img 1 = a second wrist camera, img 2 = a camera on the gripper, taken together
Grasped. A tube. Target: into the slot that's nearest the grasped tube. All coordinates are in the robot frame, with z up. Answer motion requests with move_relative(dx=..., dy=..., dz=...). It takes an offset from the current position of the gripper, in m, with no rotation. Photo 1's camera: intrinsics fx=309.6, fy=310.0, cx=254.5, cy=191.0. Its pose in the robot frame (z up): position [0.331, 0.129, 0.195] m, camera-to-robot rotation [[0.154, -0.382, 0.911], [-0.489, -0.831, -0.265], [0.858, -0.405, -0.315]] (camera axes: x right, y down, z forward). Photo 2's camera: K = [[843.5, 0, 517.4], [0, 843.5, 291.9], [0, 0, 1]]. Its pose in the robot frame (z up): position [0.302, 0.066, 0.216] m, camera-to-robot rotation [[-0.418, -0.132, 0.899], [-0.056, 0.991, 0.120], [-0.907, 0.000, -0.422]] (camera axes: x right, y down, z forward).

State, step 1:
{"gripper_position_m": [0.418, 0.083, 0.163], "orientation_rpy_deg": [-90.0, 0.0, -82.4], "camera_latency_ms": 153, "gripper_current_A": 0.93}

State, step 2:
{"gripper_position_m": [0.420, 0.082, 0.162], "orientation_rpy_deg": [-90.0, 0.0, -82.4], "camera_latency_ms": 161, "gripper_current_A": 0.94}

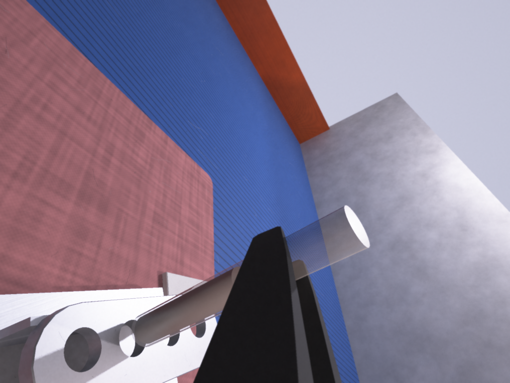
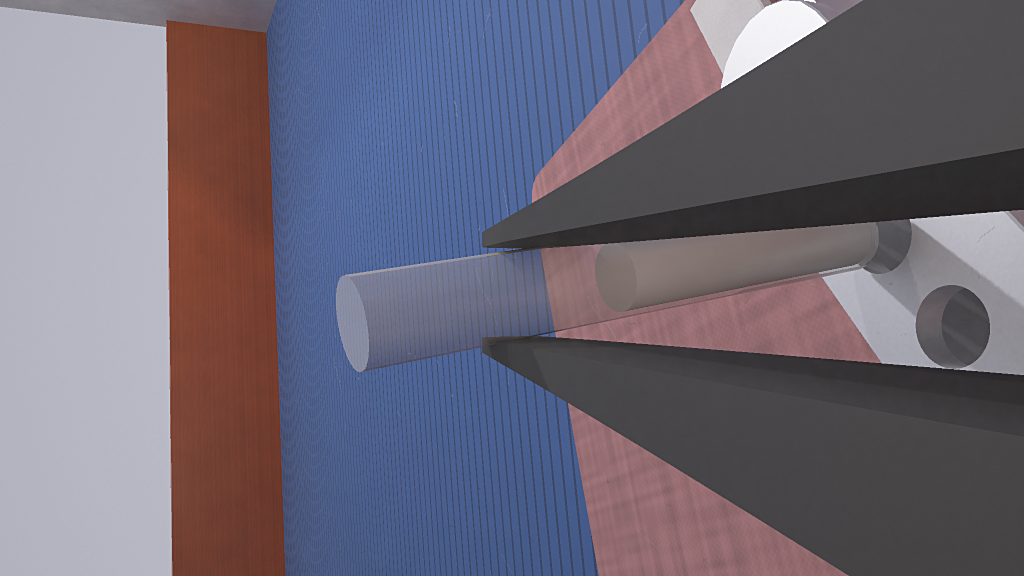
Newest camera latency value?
161 ms
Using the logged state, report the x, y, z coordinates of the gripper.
[0.420, 0.082, 0.162]
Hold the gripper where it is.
move_relative(dx=0.000, dy=0.000, dz=0.000)
